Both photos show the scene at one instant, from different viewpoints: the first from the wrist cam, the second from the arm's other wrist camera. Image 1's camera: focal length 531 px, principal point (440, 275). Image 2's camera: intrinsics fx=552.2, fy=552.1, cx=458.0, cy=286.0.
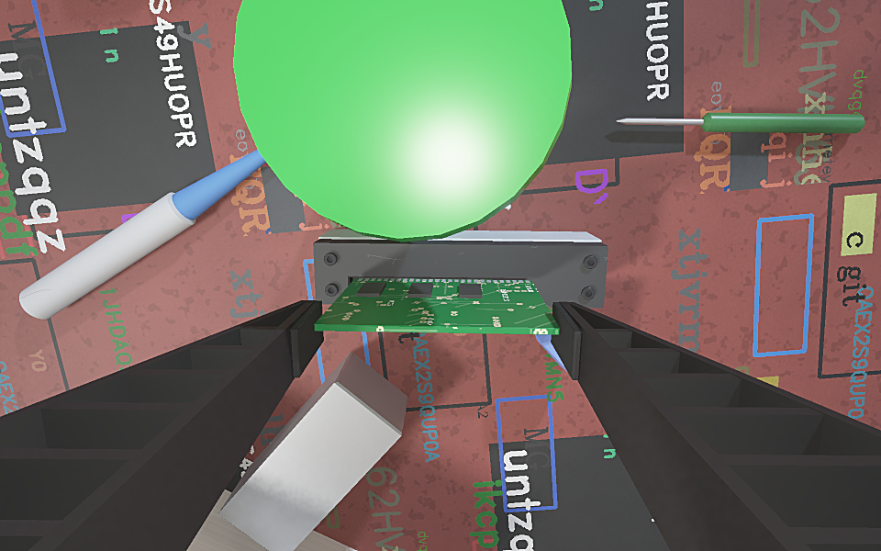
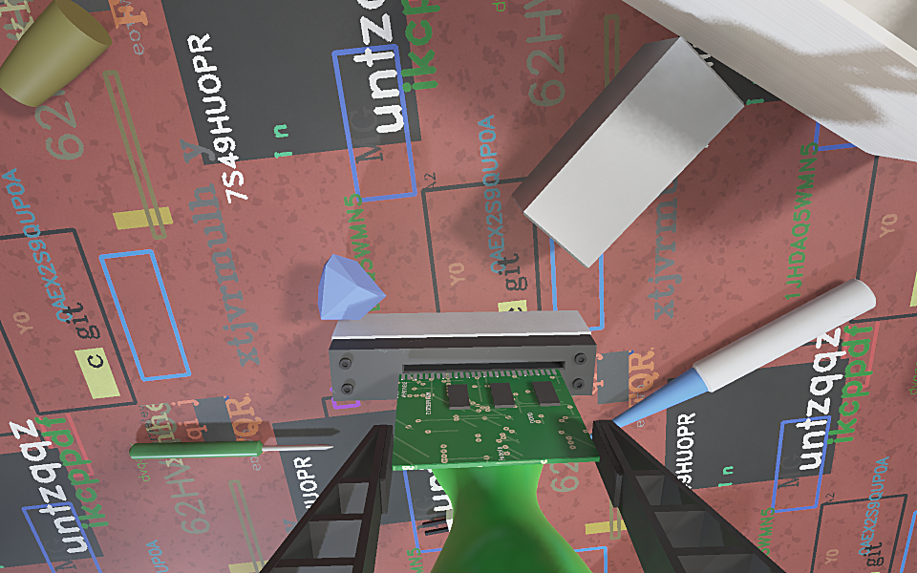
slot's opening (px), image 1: (437, 282)
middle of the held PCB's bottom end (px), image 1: (442, 281)
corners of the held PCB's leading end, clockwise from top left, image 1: (357, 278), (529, 280), (528, 285), (358, 282)
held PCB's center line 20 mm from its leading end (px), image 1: (440, 297)
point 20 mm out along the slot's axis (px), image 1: (435, 298)
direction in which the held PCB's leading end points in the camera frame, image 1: [0.04, -0.21, 0.98]
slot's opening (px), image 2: (484, 367)
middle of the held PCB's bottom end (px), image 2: (479, 373)
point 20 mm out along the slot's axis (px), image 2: (489, 397)
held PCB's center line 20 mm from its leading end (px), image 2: (485, 404)
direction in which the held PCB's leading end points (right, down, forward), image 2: [-0.06, -0.35, 0.94]
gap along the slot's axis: 2.7 mm
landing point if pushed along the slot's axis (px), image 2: (478, 369)
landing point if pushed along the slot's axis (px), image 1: (443, 279)
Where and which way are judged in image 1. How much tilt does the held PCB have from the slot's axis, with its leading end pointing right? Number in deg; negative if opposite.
+1
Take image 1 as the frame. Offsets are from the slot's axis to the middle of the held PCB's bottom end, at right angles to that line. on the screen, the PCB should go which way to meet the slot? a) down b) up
a
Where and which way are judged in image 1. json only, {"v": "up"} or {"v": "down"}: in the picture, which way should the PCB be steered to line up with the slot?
{"v": "down"}
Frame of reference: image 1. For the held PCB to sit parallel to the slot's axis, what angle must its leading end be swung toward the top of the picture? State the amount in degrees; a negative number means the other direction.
0
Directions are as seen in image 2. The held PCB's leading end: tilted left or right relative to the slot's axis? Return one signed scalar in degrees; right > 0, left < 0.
-1
